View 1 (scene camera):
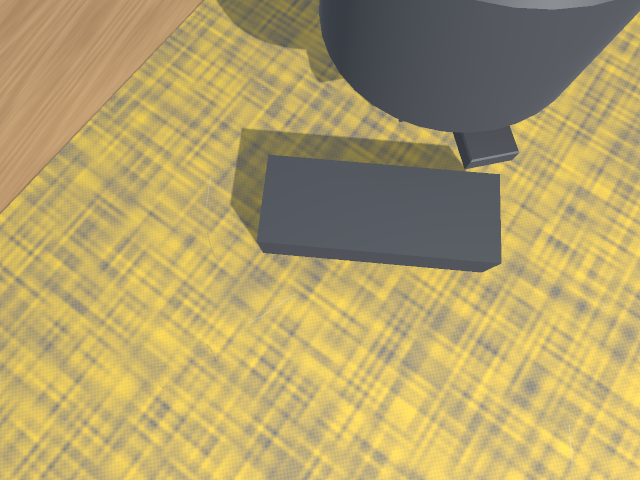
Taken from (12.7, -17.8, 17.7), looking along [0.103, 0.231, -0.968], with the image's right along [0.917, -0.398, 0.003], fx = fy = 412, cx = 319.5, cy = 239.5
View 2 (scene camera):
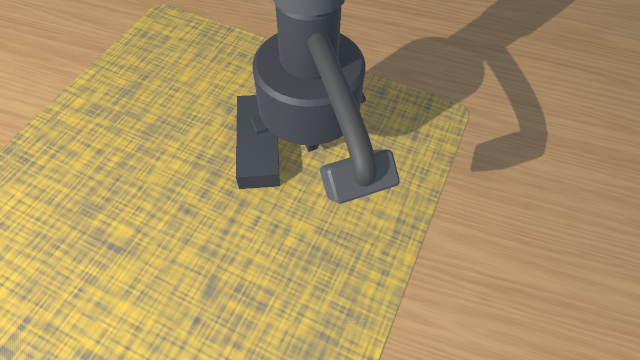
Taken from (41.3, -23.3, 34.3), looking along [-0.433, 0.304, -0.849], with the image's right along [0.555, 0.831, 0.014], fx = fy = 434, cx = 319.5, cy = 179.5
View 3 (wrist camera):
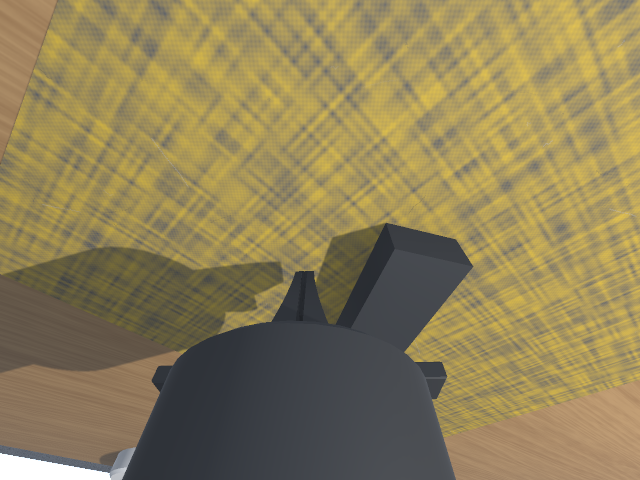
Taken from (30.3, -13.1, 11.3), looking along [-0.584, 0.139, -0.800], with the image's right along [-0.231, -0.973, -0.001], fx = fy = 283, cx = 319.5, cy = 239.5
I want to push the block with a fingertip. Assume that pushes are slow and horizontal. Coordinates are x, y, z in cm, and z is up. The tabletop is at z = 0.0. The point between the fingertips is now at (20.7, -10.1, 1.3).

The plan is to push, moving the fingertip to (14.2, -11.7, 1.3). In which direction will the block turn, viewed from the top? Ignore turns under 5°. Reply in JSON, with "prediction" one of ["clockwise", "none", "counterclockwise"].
{"prediction": "counterclockwise"}
